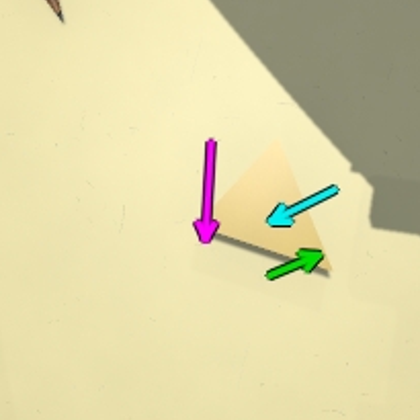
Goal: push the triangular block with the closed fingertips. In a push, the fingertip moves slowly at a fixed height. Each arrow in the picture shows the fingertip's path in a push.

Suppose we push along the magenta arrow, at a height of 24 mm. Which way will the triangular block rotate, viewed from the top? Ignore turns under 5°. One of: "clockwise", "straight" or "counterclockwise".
counterclockwise

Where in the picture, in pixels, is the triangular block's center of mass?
[268, 211]

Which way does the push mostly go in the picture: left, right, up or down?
down

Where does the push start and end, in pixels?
From [211, 142] to [205, 239]
